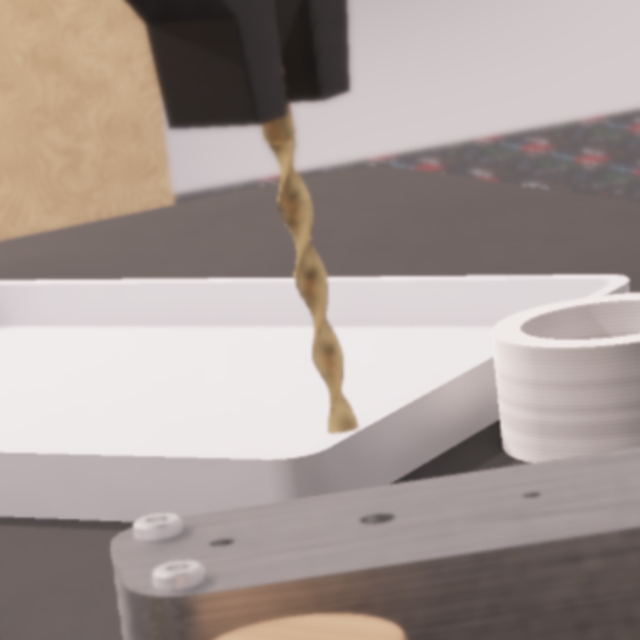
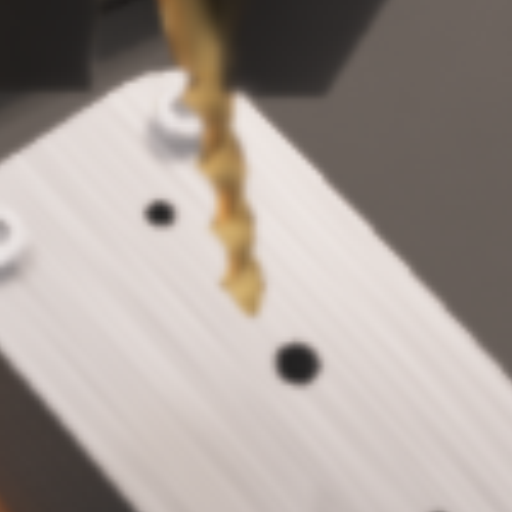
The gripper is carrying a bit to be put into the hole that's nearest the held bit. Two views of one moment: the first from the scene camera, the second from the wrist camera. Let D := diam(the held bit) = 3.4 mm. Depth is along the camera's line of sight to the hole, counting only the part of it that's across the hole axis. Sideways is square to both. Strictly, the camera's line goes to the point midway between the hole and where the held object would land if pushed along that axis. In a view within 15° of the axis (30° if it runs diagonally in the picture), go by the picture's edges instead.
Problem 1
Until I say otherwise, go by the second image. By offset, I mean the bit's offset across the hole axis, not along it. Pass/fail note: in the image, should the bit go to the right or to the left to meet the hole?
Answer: To the right
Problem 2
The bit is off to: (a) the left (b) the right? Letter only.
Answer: a
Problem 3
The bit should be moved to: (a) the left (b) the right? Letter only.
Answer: b
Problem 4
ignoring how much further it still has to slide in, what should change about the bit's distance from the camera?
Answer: make it farther
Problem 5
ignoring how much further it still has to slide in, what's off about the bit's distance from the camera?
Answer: it's too close
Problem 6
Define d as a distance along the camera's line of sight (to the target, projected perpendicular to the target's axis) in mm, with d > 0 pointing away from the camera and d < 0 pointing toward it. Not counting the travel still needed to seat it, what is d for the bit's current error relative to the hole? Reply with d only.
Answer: -2.5
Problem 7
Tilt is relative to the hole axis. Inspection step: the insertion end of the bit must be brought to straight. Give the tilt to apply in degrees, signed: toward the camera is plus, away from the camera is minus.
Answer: 5.6°
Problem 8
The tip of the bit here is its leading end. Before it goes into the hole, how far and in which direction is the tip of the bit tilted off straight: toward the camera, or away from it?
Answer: 5.6° away from the camera
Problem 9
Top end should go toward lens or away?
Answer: away
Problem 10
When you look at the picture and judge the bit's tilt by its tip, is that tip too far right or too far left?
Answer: The tip is too far right.
